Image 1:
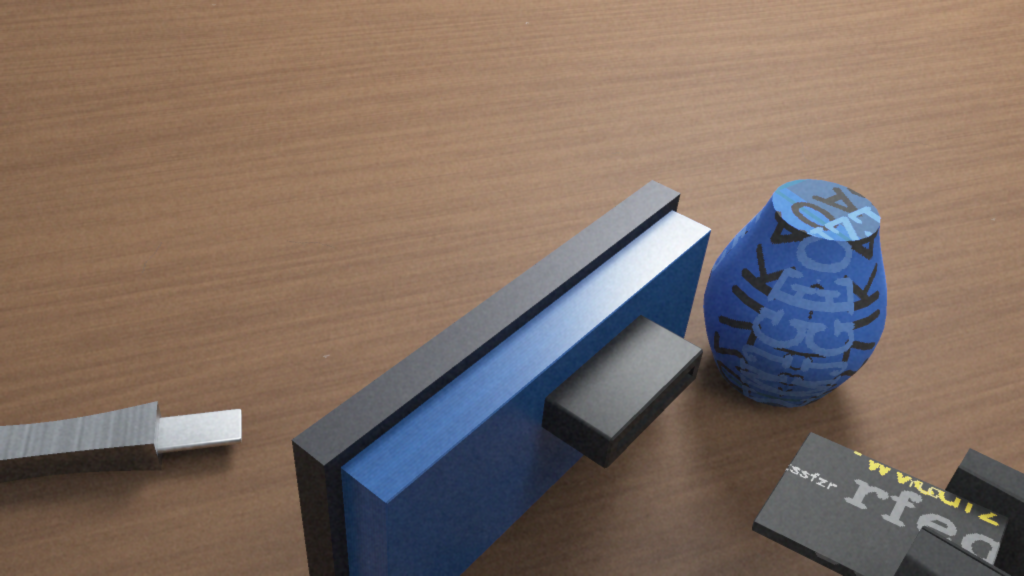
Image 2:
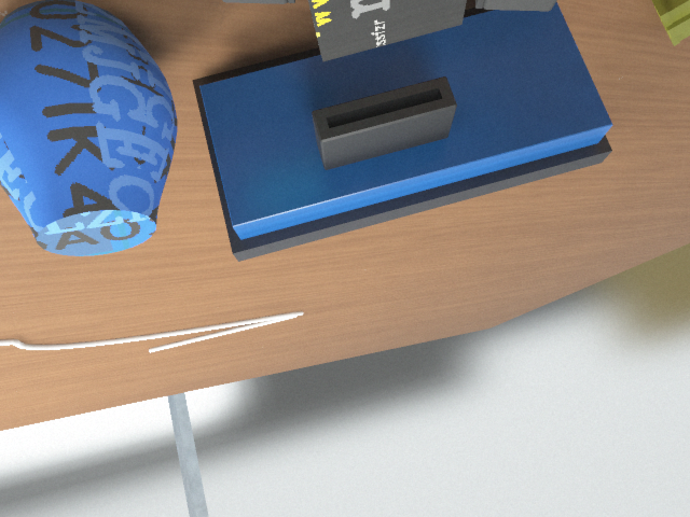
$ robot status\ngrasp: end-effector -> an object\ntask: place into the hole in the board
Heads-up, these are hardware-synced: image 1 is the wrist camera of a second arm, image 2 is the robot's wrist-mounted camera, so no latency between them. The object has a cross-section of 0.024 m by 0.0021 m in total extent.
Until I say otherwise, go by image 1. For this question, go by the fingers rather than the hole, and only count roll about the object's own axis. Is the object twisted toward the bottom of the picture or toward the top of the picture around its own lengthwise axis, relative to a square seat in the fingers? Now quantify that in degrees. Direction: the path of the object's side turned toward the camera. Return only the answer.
Down, 17°
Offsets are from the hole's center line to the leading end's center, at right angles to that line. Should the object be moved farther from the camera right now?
Yes
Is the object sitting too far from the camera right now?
No
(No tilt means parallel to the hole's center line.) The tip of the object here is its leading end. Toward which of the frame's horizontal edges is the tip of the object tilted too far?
Toward the bottom edge
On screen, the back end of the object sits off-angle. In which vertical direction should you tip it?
Down
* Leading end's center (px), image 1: (781,478)
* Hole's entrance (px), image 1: (657,407)
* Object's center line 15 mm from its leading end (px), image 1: (874,521)
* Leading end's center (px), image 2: (390,38)
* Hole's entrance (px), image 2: (384,108)
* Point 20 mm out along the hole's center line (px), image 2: (387,48)
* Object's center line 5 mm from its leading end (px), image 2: (390,21)
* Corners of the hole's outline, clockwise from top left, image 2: (325,117), (438,87), (442,98), (329,128)
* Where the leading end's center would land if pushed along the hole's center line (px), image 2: (385,112)
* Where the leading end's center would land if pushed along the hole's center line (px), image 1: (658,403)
